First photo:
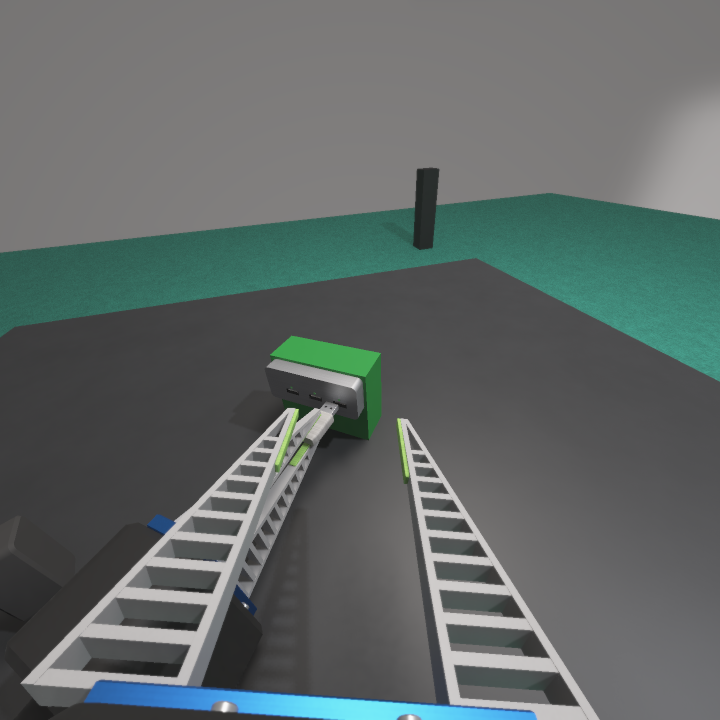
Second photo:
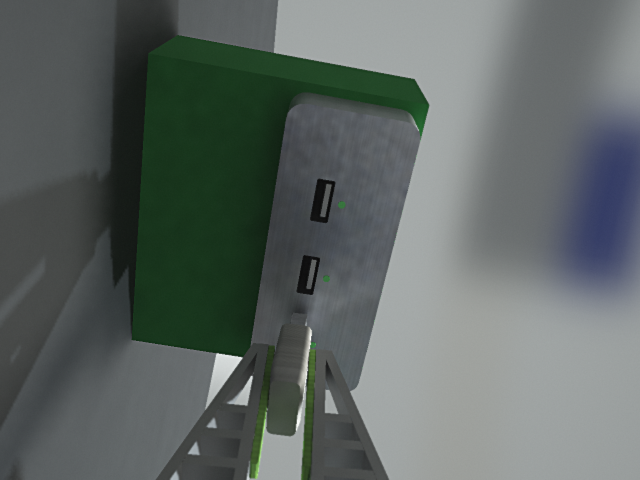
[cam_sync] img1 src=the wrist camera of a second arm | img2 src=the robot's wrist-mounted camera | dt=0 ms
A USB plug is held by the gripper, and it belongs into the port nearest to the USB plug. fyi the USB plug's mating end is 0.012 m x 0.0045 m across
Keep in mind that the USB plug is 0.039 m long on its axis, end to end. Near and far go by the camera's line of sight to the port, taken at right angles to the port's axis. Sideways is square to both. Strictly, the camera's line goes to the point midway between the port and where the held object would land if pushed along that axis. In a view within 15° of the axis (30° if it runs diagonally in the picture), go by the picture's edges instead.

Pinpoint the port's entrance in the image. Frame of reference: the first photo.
(339, 404)
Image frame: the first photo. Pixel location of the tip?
(332, 404)
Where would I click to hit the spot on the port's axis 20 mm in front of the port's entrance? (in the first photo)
(328, 421)
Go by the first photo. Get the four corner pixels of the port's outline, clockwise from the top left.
(332, 400), (346, 404), (346, 408), (333, 404)
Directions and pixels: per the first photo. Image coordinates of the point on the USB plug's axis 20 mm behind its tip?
(319, 422)
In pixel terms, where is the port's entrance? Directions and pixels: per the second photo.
(295, 341)
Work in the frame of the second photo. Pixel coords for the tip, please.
(298, 331)
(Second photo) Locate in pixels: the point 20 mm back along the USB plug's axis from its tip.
(291, 367)
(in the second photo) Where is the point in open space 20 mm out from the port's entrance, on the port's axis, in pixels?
(291, 384)
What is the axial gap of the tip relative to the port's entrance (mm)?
2.3 mm
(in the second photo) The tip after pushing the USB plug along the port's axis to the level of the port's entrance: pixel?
(298, 327)
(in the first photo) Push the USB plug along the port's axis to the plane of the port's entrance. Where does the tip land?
(334, 402)
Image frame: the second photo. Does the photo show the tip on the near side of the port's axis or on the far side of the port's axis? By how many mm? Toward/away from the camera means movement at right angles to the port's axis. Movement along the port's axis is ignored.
near side, 5.4 mm
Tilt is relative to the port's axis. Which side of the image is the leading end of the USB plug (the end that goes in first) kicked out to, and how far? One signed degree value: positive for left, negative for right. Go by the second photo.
-3°
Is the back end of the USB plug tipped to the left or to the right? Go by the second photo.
left
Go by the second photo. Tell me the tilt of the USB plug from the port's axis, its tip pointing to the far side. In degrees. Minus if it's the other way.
5
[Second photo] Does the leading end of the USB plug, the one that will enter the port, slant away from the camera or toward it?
away
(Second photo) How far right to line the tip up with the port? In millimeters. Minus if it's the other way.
-0.5
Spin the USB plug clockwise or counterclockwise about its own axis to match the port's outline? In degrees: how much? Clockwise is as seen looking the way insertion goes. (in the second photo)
clockwise, 4°
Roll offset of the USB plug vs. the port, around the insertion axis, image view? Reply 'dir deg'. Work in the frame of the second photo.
ccw 4
